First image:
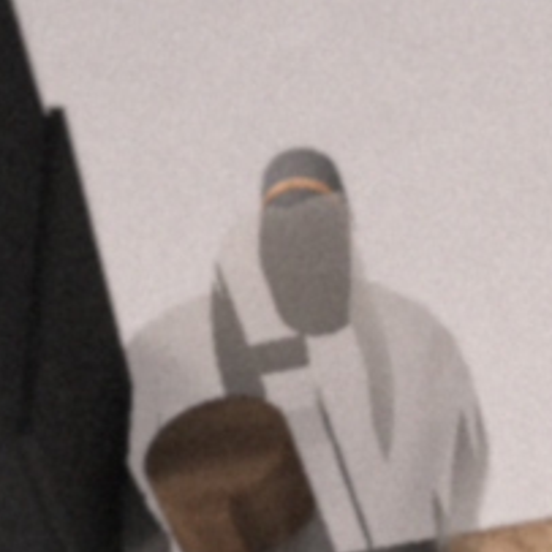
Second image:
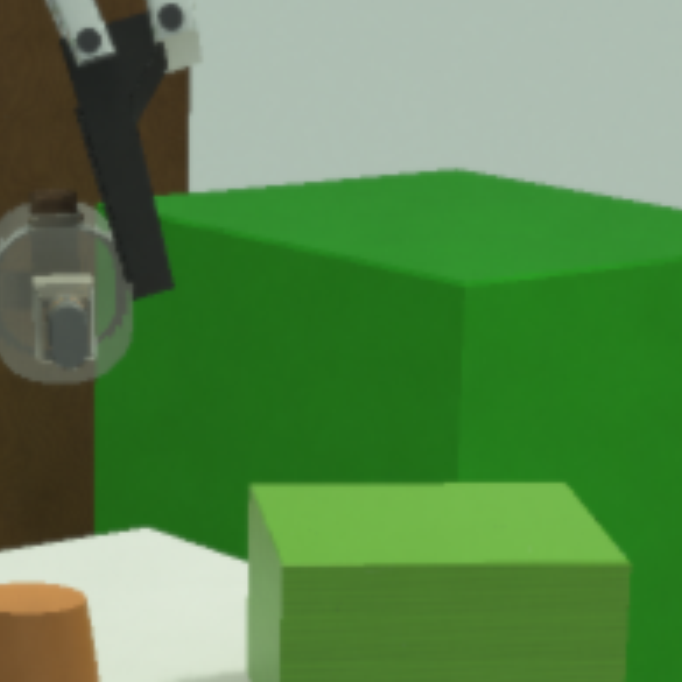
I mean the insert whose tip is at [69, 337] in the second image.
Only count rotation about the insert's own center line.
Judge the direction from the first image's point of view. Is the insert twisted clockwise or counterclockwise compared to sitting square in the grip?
Counterclockwise
